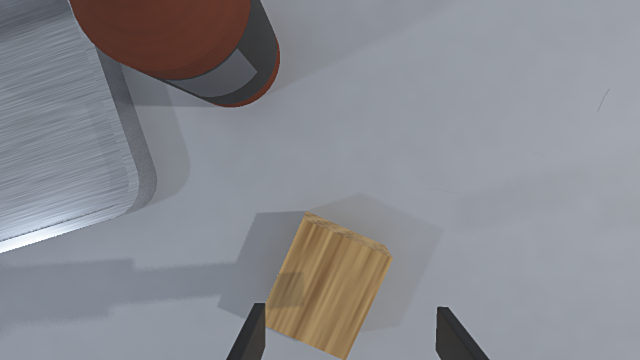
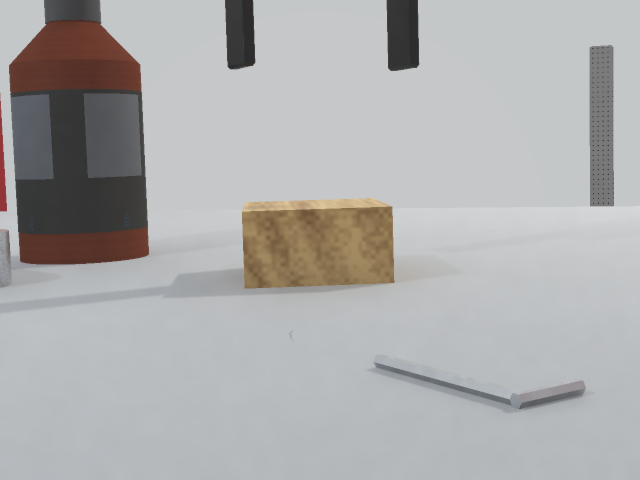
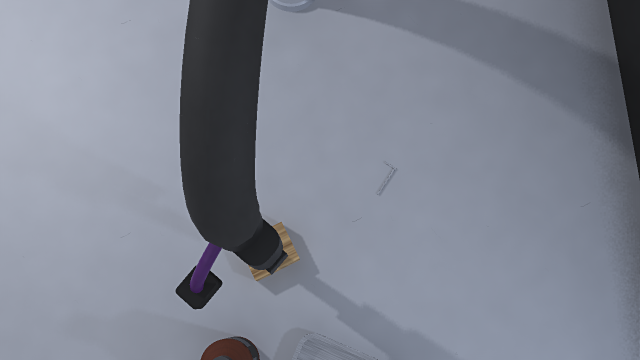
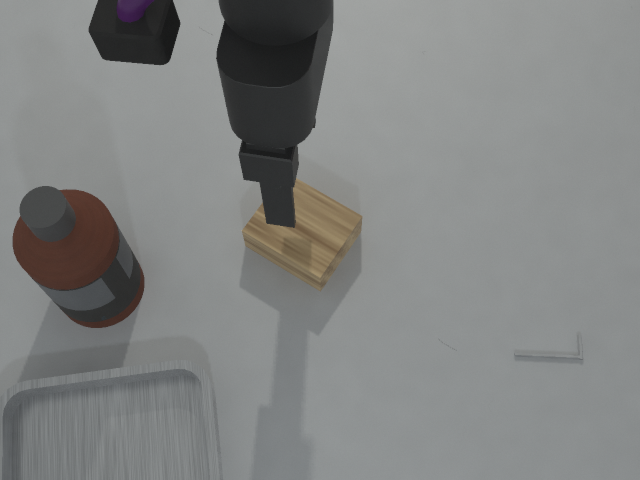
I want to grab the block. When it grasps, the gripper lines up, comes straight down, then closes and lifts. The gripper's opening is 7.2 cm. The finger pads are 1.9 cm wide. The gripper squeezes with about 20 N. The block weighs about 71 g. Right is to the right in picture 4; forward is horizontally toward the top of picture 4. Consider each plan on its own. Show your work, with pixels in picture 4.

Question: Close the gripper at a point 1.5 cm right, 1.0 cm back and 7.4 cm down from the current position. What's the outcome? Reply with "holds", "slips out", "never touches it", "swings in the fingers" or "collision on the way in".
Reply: Open fingertips: (307, 273) and (323, 187)
Their height above the table: 1.2 cm
Way in: a finger hits the block at (298, 264).
Answer: collision on the way in

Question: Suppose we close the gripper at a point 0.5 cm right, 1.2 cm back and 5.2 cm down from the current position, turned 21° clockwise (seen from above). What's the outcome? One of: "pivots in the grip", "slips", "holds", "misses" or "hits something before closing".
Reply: Open fingertips: (274, 258) and (325, 181)
Their height above the table: 3.5 cm
Way in: clear.
Between the pads: nothing. They close 0.5 cm short of it.
Answer: misses

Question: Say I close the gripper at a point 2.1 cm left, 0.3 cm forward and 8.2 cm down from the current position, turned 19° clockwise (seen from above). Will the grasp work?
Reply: Open fingertips: (245, 255) and (292, 181)
Their height above the table: 0.4 cm
Way in: clear.
The fingers overlap it by 2.5 cm from their tips.
Width at the pads: 5.8 cm
Once gripped, the pads press on it head-on.
Weight: about 71 g
Center of mass: (302, 231), 3.1 cm horizontally from the middle of where it's gripped
The pads can hold that.
Answer: Yes.
